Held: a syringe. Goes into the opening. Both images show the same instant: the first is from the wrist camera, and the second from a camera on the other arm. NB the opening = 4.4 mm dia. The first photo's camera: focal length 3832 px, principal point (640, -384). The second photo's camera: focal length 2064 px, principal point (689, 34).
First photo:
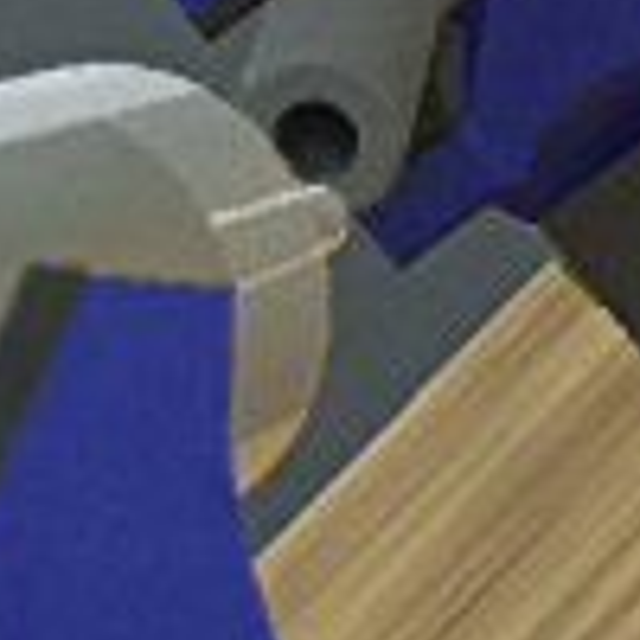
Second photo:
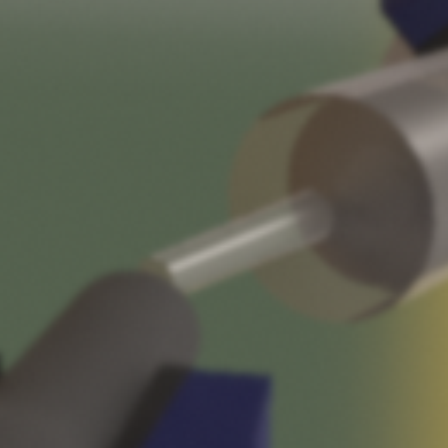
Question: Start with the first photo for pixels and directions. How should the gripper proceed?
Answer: Tilt the syringe's back end 16.9 degrees right and 10.9 degrees farther from the camera, pivoting on its tip. Shift the syringe 1.2 mm left. Then push it straight in.
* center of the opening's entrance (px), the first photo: (315, 141)
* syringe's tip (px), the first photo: (316, 219)
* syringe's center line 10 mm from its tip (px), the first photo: (240, 248)
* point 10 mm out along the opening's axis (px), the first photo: (289, 222)
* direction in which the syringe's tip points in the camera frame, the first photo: [0.26, 0.02, 0.97]
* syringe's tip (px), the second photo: (154, 280)
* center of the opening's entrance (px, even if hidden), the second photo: (134, 332)
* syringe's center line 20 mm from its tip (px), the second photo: (299, 220)
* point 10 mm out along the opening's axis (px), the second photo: (171, 286)
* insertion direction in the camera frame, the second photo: [0.00, 0.19, -0.98]
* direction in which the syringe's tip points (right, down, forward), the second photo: [-0.34, 0.13, -0.93]
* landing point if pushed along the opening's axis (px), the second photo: (120, 321)
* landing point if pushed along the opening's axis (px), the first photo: (338, 147)

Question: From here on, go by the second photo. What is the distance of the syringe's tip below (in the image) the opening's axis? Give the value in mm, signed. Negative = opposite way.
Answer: -0.8

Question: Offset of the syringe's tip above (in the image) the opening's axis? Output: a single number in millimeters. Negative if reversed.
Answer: 0.8
